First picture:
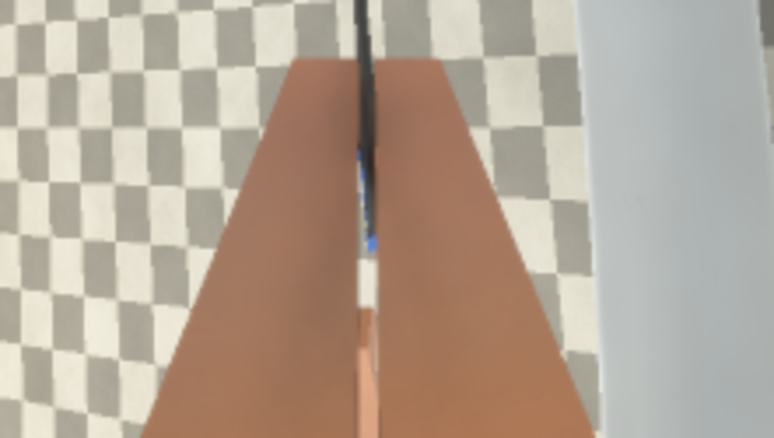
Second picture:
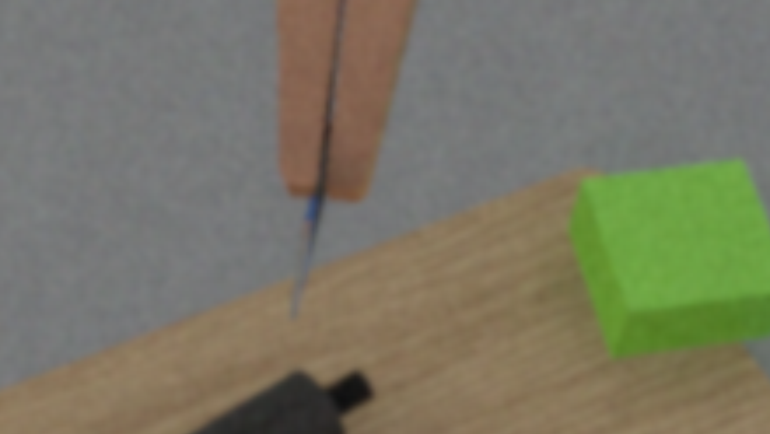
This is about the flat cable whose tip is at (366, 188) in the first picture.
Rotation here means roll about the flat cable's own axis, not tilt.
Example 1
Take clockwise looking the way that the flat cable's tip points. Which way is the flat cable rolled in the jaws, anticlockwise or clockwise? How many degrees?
anticlockwise, 5 degrees

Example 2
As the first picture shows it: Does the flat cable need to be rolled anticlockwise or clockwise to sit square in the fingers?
clockwise

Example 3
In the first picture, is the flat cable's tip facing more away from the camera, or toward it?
away

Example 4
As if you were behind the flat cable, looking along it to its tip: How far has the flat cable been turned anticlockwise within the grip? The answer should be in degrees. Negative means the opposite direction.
5
